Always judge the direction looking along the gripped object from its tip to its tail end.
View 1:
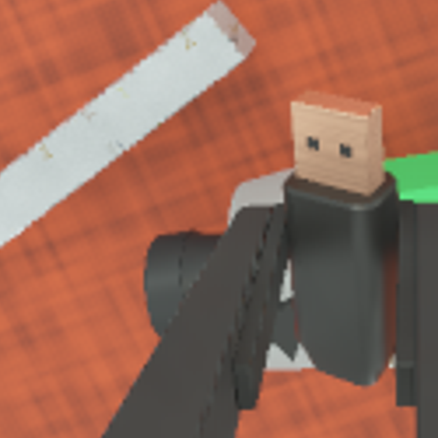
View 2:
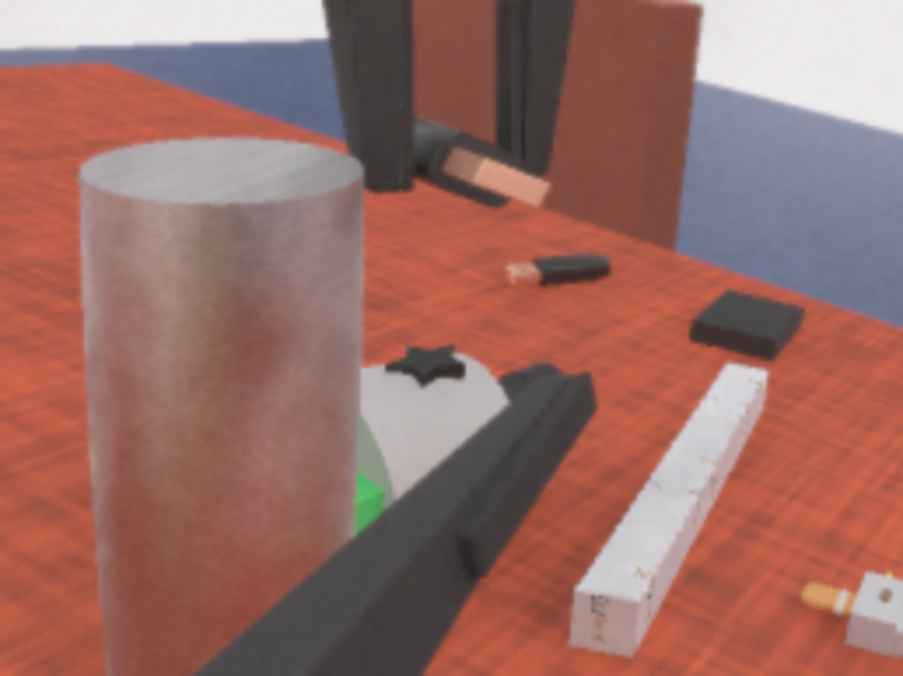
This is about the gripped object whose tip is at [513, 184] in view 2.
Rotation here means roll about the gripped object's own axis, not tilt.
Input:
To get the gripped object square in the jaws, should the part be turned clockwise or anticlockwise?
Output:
Anticlockwise
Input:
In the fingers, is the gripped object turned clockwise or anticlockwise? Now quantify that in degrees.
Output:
26° clockwise
